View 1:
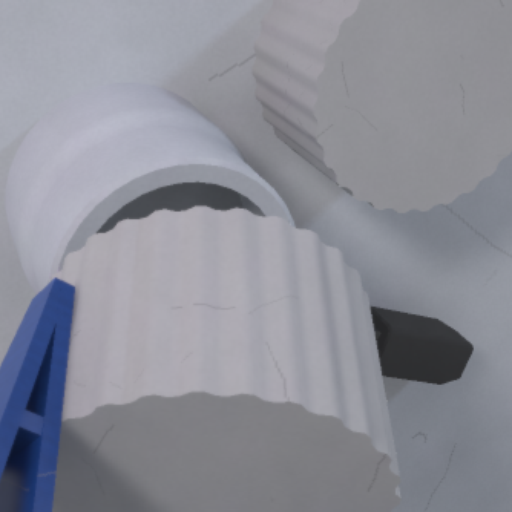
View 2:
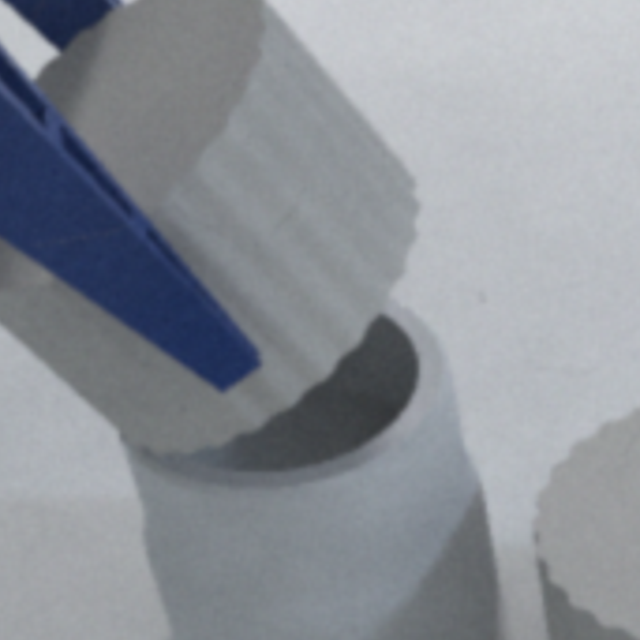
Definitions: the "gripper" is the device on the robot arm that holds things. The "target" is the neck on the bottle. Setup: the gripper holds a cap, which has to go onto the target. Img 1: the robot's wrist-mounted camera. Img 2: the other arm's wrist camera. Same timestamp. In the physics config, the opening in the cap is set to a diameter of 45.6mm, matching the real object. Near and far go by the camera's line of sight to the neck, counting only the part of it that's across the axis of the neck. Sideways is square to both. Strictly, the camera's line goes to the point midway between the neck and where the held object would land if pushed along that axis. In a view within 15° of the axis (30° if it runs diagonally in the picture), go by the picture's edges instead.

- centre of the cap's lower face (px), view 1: (206, 321)
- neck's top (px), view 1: (181, 283)
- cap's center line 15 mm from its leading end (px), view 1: (205, 406)
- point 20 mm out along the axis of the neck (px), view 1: (222, 346)
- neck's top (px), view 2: (281, 379)
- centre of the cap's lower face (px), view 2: (261, 297)
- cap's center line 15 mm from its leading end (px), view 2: (182, 215)
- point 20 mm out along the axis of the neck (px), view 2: (249, 252)
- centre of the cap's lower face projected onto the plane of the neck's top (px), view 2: (281, 379)
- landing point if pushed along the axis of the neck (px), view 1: (180, 282)
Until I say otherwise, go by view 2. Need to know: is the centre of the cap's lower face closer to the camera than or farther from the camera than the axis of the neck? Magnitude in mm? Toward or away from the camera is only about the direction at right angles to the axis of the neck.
0.2 mm farther
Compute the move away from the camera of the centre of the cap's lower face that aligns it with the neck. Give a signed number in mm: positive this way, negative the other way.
-0.2
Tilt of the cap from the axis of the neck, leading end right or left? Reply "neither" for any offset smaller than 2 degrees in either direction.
right
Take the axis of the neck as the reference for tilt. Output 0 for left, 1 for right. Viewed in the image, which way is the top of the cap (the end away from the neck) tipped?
0
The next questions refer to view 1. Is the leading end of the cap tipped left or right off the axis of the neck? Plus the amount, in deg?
26 degrees right
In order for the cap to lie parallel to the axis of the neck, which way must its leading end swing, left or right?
left
